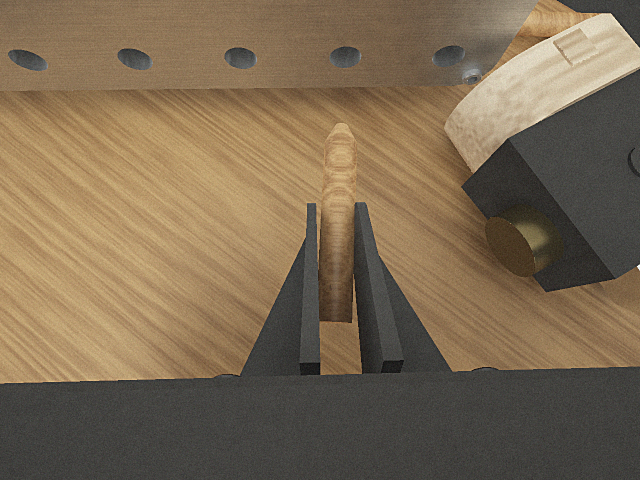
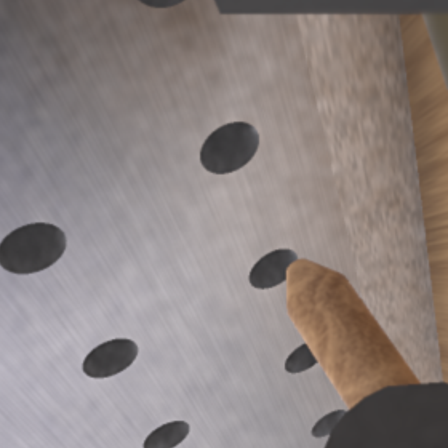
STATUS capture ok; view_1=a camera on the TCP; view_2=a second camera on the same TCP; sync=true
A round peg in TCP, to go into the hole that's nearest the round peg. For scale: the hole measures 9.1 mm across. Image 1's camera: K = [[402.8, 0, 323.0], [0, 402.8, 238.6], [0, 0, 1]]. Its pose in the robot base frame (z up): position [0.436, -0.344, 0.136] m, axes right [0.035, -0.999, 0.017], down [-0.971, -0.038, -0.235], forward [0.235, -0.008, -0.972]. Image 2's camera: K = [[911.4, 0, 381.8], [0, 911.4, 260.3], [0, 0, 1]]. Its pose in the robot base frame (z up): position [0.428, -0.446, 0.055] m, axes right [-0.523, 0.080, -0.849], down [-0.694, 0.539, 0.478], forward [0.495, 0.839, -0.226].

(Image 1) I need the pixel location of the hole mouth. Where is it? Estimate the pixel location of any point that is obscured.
(345, 57)
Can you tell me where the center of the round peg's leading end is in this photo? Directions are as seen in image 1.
(341, 126)
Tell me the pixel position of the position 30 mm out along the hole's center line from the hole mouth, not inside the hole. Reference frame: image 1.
(349, 155)
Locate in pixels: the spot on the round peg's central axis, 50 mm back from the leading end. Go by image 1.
(334, 316)
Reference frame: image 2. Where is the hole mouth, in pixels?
(230, 148)
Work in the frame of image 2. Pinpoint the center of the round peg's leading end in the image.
(297, 267)
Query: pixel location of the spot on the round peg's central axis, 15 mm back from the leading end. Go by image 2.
(357, 355)
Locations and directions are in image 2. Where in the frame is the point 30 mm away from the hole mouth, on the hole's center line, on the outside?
(335, 294)
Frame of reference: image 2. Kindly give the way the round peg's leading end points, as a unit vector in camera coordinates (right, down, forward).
[-0.52, -0.70, 0.49]
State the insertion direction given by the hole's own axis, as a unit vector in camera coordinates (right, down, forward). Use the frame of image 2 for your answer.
[-0.52, -0.66, 0.54]
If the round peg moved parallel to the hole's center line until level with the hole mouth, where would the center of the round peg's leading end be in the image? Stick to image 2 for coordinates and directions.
(224, 162)
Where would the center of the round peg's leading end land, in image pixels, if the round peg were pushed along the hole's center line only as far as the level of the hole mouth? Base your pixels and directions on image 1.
(338, 54)
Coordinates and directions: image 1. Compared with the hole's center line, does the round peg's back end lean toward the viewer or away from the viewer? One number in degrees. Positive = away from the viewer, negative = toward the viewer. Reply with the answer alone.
-1
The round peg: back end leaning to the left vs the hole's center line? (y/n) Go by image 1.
Yes
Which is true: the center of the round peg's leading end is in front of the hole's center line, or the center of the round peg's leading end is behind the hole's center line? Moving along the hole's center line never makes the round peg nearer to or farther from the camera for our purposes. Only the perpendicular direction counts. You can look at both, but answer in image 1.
In front
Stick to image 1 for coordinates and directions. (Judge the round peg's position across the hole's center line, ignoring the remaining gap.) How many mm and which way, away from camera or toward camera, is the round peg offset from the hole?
1.6 mm toward the camera.
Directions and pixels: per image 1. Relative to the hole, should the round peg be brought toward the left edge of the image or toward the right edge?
It should be brought toward the right edge.
